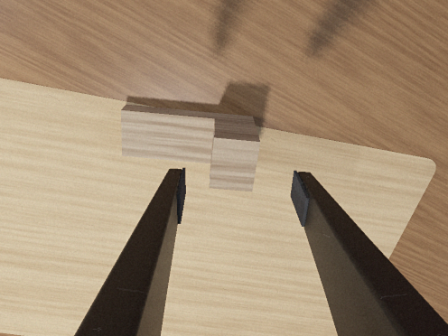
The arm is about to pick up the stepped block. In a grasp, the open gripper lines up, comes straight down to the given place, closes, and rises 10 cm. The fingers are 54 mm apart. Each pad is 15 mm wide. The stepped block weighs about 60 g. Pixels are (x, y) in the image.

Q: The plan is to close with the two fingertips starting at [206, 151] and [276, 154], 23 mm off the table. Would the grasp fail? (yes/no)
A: no
